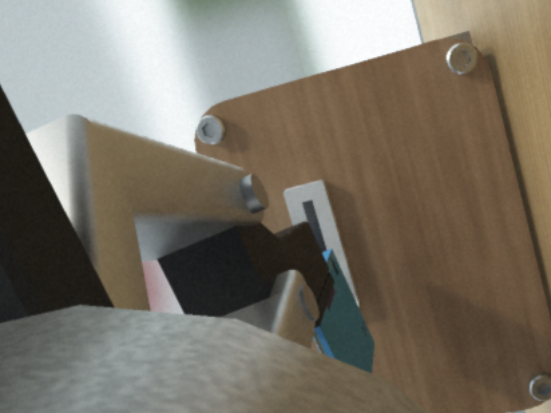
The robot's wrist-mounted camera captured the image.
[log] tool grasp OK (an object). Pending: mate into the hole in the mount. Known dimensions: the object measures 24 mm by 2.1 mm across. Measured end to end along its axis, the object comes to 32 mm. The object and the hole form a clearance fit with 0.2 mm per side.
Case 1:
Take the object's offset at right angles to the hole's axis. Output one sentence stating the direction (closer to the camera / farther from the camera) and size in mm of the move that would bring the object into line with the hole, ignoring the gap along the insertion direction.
Move it 6.7 mm closer to the camera.

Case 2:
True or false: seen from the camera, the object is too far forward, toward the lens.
False

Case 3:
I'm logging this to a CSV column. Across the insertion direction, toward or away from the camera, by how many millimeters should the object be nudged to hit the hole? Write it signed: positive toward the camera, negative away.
6.7

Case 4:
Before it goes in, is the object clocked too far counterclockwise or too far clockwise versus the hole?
counterclockwise

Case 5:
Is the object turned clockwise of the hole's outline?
No.

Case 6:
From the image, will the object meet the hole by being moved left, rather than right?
Yes

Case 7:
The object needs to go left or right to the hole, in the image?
Left
